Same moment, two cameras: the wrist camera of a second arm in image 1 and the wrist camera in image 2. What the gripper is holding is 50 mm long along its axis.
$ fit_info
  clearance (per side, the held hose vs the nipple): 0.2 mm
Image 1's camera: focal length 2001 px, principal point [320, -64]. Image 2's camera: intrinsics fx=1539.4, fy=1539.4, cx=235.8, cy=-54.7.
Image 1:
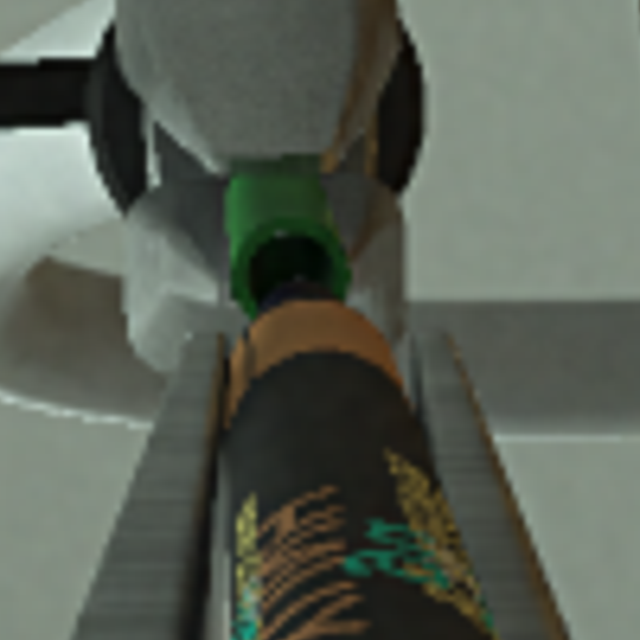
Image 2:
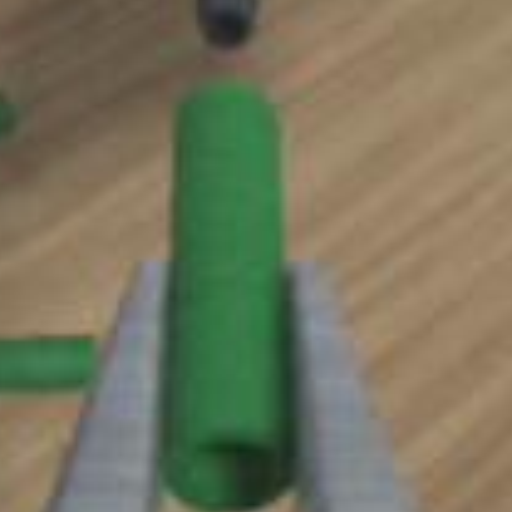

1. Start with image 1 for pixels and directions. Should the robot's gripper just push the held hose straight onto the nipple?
Yes. It's lined up and straight, so guide it straight on.
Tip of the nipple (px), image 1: [298, 315]
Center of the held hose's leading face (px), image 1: [291, 276]
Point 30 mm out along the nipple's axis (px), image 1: [287, 257]
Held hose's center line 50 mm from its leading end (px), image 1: [275, 200]
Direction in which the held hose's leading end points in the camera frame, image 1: [0.05, 0.03, -1.00]
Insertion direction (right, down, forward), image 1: [0.05, 0.02, -1.00]
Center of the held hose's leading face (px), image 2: [226, 121]
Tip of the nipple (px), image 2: [227, 29]
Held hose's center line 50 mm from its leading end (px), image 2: [228, 471]
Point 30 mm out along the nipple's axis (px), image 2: [228, 188]
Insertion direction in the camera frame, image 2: [-0.01, -0.56, 0.83]
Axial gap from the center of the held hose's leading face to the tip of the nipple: 18.4 mm
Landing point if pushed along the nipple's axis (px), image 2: [225, 28]
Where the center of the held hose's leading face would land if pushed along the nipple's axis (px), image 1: [298, 314]
